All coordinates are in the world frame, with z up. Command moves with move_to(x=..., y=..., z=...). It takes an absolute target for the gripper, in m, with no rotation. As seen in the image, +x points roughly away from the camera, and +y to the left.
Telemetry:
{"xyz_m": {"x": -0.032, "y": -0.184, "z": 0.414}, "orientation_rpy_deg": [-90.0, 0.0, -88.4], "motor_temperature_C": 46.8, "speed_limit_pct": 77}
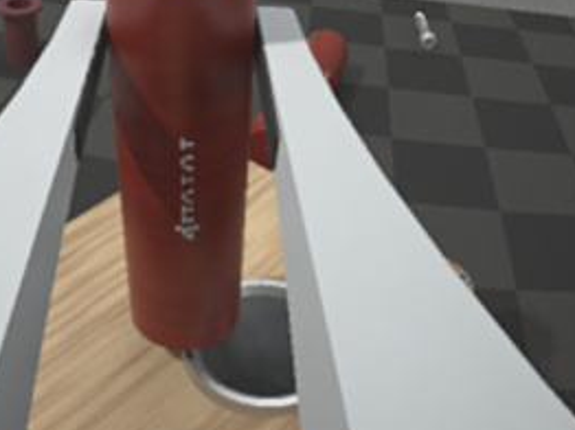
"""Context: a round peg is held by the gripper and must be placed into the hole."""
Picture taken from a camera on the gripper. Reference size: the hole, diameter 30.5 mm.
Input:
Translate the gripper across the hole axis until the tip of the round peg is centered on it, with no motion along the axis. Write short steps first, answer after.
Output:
Now at {"x": -0.032, "y": -0.184, "z": 0.414}
Move by {"x": -0.005, "y": -0.018, "z": 0.000}
x: -0.032 - 0.005 = -0.037
y: -0.184 - 0.018 = -0.202
z: 0.414 + 0.000 = 0.414
So: move_to(x=-0.037, y=-0.202, z=0.414)
